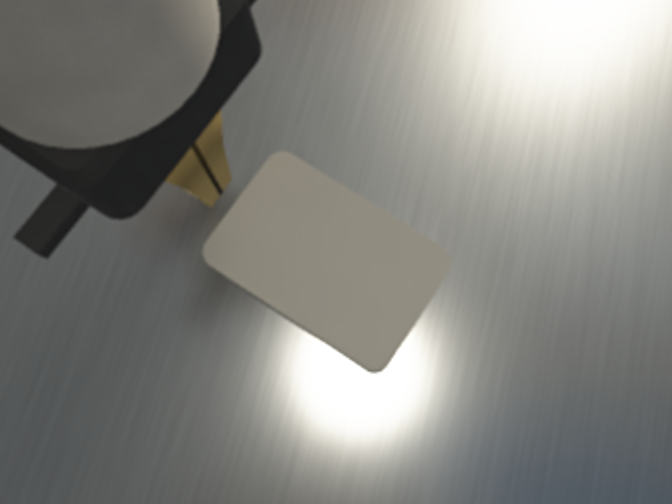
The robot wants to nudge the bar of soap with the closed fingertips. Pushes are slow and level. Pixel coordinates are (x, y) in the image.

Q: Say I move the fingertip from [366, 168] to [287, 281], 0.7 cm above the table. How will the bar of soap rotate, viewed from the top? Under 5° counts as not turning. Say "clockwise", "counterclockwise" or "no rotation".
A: counterclockwise
